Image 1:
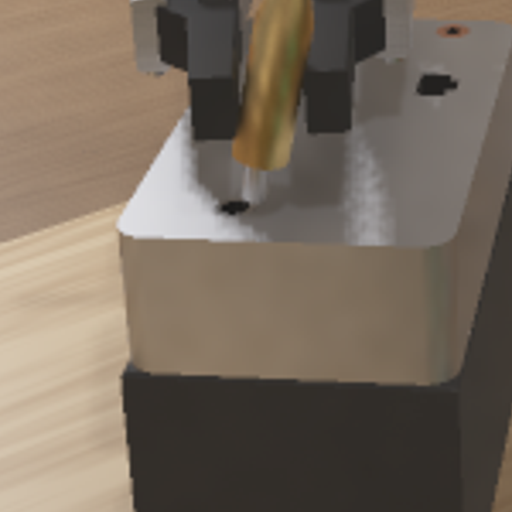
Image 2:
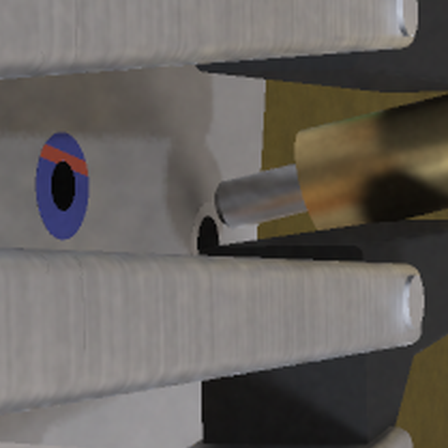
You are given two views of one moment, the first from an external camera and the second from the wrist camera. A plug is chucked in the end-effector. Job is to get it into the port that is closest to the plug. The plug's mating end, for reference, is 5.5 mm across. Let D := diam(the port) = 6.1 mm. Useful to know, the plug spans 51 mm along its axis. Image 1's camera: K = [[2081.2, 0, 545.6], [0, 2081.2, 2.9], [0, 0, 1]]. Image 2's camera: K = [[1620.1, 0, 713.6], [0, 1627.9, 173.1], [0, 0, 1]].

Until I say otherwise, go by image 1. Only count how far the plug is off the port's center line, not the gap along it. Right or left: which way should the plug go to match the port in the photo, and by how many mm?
Left, 4 mm
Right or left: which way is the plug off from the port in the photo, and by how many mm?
Right, 4 mm
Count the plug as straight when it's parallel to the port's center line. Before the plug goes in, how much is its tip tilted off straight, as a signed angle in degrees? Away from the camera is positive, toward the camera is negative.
+4°
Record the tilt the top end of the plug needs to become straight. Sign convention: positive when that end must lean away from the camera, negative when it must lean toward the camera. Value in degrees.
4°
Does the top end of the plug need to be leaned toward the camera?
No
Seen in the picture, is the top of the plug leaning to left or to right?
right
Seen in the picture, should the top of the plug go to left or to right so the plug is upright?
left
